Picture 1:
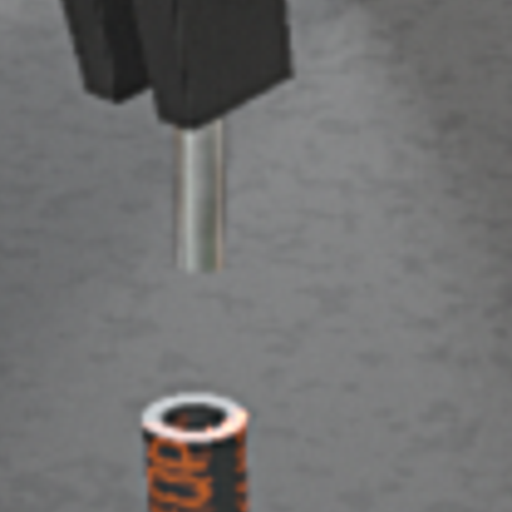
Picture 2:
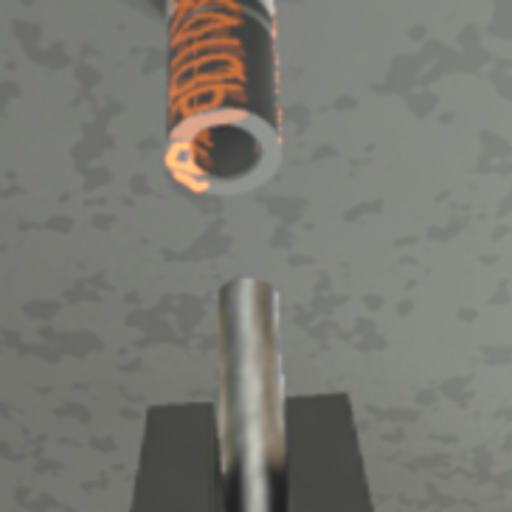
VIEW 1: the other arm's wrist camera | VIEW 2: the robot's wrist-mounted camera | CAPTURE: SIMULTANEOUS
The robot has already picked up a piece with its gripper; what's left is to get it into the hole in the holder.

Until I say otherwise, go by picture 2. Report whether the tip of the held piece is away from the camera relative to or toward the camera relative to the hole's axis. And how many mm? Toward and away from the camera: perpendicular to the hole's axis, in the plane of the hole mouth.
away, 3 mm
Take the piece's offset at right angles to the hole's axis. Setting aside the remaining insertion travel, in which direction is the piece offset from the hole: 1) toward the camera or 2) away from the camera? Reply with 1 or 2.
2
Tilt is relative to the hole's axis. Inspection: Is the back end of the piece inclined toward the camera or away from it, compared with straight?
The back end is inclined 6° away from the camera.
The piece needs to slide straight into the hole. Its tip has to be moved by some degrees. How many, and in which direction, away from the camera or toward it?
6 degrees, away from the camera.
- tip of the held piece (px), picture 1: [198, 264]
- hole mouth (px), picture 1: [194, 417]
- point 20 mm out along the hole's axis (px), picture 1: [185, 259]
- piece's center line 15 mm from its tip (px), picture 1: [201, 134]
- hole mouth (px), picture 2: [224, 153]
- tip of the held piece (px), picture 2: [246, 296]
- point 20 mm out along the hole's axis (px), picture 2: [227, 289]
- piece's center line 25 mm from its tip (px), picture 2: [257, 511]
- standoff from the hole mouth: 18 mm
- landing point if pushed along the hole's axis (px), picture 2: [242, 174]
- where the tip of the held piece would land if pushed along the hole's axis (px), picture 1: [205, 404]
